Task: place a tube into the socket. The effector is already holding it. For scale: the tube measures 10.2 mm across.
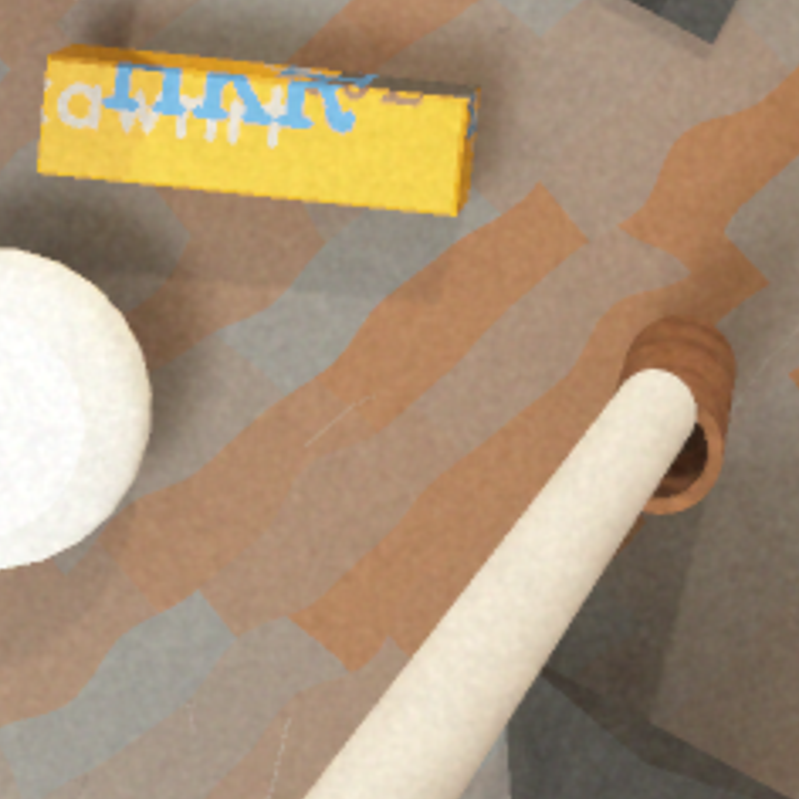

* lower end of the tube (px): x=655, y=410
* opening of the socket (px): x=660, y=452
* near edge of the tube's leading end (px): x=665, y=371
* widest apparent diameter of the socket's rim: 95 px
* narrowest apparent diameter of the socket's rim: 93 px
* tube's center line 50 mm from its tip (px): x=525, y=595
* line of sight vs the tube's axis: 25.1 deg
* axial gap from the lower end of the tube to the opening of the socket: 4.2 mm
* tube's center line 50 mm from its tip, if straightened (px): x=609, y=588
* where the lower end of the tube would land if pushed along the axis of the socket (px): x=658, y=398
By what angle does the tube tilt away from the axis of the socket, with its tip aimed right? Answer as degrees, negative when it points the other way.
+9.0
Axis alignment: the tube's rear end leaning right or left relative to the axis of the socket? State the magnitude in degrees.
left, 9.0 deg
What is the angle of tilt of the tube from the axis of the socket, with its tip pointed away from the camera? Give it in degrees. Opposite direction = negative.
-3.4
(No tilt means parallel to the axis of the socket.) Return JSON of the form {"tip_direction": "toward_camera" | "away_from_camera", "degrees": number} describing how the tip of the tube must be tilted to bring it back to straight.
{"tip_direction": "away_from_camera", "degrees": 3.4}
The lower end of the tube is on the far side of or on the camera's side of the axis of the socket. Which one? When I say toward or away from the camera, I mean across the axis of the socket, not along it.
camera's side
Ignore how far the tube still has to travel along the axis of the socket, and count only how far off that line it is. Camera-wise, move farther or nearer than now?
Farther
